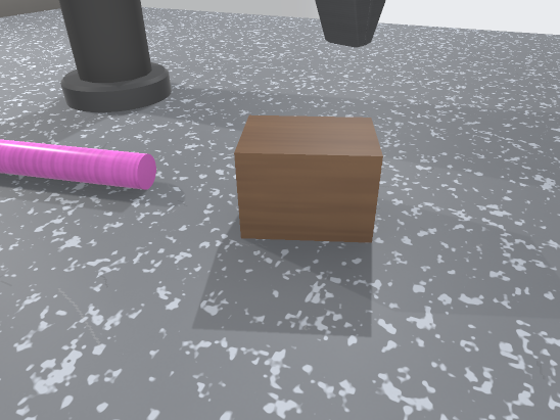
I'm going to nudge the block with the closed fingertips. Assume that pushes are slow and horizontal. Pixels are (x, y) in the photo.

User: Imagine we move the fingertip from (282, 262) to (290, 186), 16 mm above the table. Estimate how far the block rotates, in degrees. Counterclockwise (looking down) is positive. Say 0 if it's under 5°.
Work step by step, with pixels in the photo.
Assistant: In the photo, it goes mostly up.
The center of mass is at (307, 176). Projected to the push's height, it's at (307, 186).
The push's line passes left of the center of mass.
Pushing up, left of the center of mass, turns it clockwise.
Answer: -34
